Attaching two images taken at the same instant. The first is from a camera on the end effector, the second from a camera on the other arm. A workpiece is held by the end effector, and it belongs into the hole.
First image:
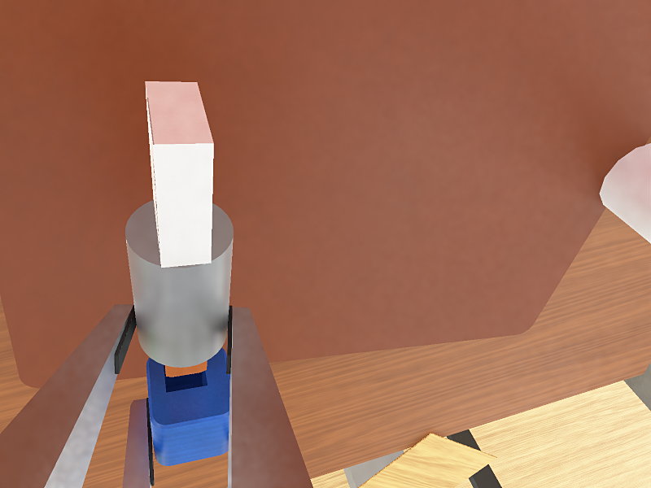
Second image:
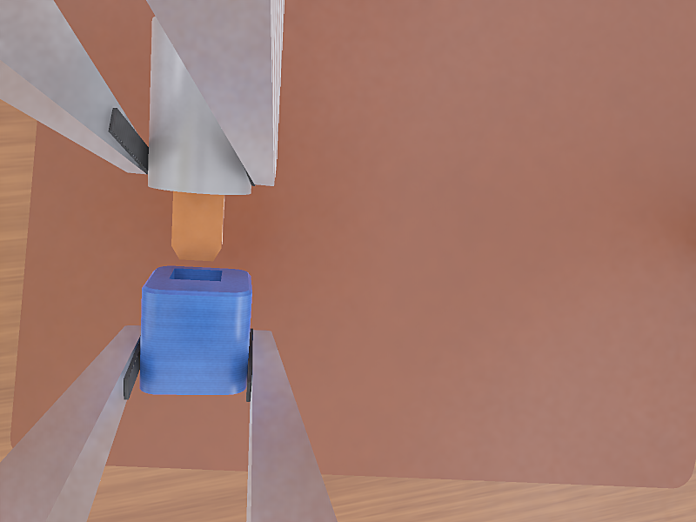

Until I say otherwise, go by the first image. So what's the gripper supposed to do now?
It's lined up and straight, so push it straight in.
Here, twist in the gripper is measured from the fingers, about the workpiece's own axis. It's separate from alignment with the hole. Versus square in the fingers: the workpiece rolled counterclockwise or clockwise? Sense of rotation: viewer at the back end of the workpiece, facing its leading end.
counterclockwise
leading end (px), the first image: x=184, y=363
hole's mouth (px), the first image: x=185, y=371
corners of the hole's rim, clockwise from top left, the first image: x=162, y=358, x=202, y=352, x=207, y=385, x=166, y=392
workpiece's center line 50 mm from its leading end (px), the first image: x=181, y=249
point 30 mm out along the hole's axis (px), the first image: x=183, y=312
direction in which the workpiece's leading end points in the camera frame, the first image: [-0.16, 0.73, 0.66]
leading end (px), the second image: x=197, y=257
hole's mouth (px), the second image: x=197, y=274
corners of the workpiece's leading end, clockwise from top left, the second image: x=182, y=253, x=214, y=255, x=213, y=261, x=179, y=259
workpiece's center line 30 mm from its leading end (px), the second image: x=202, y=140
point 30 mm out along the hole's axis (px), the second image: x=201, y=159
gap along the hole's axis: 4.6 mm
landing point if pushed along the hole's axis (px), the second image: x=196, y=274
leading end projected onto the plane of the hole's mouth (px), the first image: x=184, y=371
